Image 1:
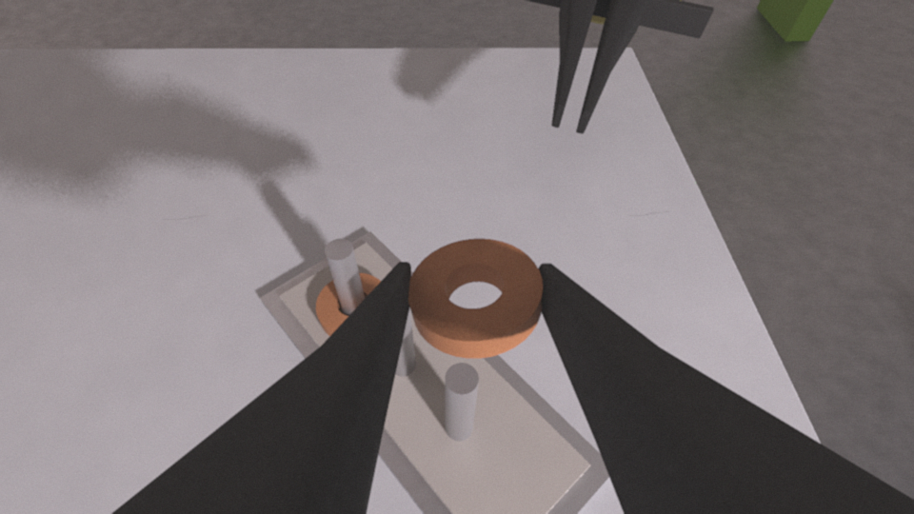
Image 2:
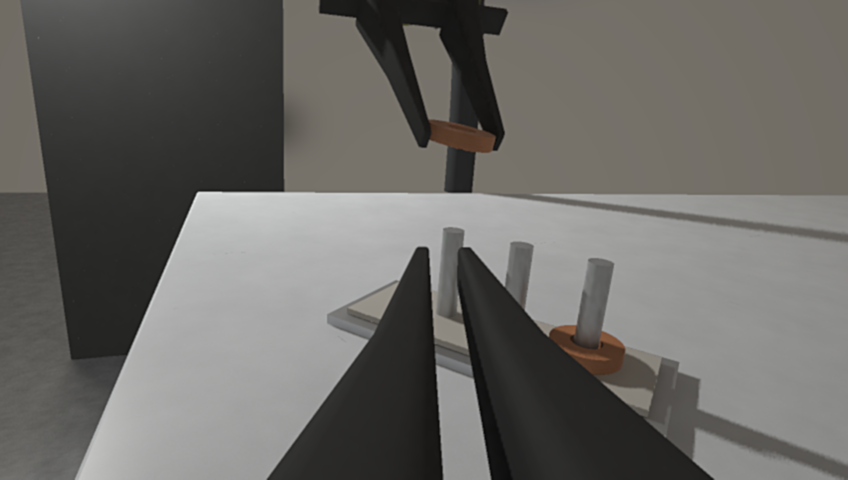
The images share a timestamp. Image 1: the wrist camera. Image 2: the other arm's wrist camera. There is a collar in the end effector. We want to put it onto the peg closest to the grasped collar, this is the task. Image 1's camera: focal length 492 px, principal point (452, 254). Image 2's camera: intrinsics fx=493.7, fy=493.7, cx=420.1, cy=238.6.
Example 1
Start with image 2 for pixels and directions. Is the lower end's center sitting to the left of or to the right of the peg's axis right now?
Left
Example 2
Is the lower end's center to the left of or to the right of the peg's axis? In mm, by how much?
Left, 2 mm
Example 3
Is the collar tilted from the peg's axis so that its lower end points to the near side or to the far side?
Far side
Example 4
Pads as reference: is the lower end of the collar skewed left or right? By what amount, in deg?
Left, 7°
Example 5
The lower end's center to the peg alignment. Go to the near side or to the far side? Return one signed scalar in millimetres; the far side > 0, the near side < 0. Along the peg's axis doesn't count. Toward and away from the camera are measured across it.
2
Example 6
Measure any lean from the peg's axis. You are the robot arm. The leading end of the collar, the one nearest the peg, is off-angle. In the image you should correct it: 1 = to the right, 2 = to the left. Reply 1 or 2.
1
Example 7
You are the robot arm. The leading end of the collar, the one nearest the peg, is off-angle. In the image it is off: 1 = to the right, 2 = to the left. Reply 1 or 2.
2
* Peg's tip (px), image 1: (461, 378)
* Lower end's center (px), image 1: (476, 303)
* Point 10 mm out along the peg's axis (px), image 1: (462, 365)
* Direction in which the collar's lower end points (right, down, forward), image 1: [0.11, 0.70, 0.71]
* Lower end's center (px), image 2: (457, 143)
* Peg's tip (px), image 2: (453, 230)
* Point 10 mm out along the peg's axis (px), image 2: (455, 212)
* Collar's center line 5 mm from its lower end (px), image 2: (459, 133)
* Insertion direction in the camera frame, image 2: [-0.07, 0.96, 0.28]
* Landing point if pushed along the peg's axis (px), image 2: (449, 230)
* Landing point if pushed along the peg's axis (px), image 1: (470, 375)
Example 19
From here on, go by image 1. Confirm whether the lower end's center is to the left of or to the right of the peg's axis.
Right
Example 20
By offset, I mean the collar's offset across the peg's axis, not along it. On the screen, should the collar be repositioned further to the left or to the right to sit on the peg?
It should be repositioned further to the left.
